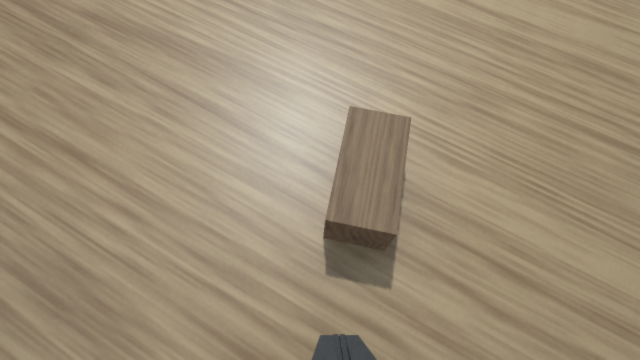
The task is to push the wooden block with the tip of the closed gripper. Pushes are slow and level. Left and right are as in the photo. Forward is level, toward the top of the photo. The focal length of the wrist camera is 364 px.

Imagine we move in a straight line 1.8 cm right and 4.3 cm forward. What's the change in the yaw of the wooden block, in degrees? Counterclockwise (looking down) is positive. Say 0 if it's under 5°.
13

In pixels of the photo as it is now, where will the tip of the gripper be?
(381, 225)

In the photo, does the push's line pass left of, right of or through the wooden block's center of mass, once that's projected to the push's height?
Right of it

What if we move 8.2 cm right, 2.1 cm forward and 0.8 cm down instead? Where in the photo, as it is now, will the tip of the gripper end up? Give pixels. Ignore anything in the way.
(543, 287)

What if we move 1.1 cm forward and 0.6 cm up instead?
(339, 309)
